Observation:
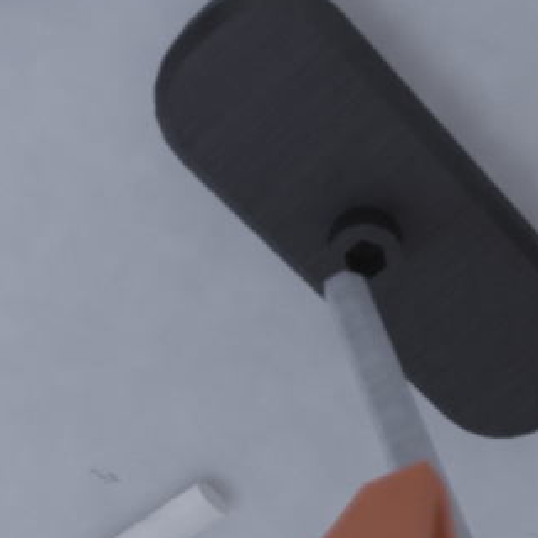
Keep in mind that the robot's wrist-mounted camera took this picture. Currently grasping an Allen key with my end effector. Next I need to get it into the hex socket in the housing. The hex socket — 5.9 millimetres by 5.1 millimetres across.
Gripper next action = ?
Tilt the Allen key's tail end 15.4 degrees left and 16.0 degrees toward the camera, pivoting on its leading end. Roll it 13.6 degrees counterclockwise, as seen from its tail end. Shift the Allen key 3 mm right and 2 mm away from the camera. Then push it straight in.

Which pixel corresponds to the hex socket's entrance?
[365, 259]

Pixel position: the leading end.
[342, 285]

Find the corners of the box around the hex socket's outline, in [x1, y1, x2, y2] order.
[344, 240, 386, 278]

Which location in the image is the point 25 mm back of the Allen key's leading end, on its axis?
[403, 437]

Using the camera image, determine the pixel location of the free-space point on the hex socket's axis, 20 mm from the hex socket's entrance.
[367, 332]

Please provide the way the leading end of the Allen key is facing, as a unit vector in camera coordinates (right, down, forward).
[-0.32, -0.68, 0.66]

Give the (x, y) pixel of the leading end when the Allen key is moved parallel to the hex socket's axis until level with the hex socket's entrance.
[343, 247]

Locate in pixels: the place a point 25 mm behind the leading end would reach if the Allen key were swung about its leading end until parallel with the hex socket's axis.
[340, 393]
